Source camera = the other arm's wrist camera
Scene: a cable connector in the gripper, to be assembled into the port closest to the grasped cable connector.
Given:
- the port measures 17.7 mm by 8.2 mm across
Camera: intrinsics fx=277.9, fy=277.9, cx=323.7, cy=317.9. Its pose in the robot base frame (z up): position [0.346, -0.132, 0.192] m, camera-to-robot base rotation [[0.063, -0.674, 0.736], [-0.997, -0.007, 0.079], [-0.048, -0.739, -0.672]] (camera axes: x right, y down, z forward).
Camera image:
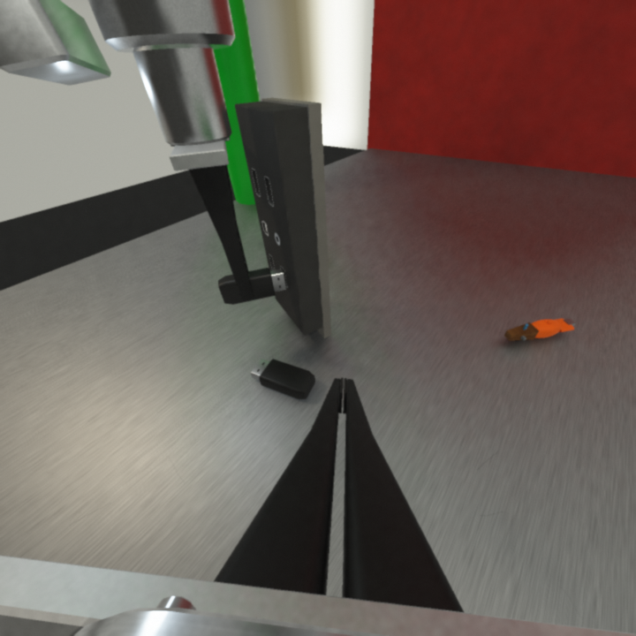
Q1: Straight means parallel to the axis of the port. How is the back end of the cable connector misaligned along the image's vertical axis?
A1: Tilted up
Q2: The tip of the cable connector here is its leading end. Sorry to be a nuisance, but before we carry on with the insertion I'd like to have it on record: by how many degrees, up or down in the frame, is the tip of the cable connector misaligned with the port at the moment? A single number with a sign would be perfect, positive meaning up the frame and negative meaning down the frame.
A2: -8°
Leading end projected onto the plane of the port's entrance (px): [286, 278]
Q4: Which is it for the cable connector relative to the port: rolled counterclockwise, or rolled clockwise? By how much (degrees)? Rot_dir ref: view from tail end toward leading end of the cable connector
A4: 0°
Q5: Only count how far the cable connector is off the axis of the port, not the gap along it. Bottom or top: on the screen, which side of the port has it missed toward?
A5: bottom
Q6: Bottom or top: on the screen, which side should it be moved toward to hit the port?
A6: top
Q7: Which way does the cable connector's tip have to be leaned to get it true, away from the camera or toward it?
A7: Away
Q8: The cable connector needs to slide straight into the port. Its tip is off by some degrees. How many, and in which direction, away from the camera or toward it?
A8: 12 degrees, toward the camera.
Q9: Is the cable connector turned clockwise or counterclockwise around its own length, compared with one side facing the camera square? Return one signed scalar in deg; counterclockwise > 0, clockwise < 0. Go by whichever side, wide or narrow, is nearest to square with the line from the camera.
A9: -33
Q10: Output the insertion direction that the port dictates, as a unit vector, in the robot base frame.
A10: [0.57, -0.82, 0.00]
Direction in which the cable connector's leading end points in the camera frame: [0.96, -0.23, 0.18]
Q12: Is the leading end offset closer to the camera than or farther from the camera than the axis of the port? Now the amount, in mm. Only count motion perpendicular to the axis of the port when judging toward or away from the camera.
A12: Unclear from this view: probably between 8.0 mm closer and 5.0 mm farther. A closer look or another angle would help.
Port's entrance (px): [283, 277]
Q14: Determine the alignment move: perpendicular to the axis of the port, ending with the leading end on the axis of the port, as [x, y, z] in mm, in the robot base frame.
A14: [4.6, 3.2, -1.8]
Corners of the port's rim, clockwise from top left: [280, 265], [284, 270], [287, 288], [283, 283]
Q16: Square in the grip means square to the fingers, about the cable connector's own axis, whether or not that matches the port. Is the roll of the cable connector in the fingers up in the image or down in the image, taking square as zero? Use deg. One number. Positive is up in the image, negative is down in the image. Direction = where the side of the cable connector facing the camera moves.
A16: 0
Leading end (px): [284, 279]
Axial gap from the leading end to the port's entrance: 2.1 mm
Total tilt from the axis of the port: 15°
